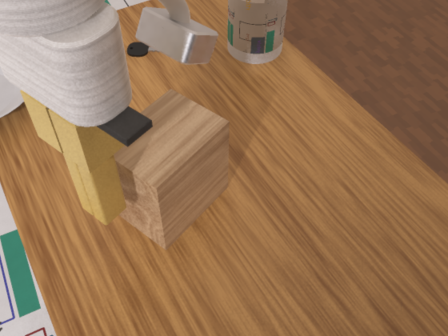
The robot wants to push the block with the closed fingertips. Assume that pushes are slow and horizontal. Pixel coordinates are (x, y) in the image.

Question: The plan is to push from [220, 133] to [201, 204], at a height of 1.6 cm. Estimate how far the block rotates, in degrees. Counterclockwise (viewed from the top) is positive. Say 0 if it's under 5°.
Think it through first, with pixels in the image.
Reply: In the image, it goes mostly down.
The center of mass is at [168, 169]. Projected to the push's height, it's at [170, 189].
The push's line passes right of the center of mass.
Pushing down, right of the center of mass, turns it clockwise.
Answer: -22
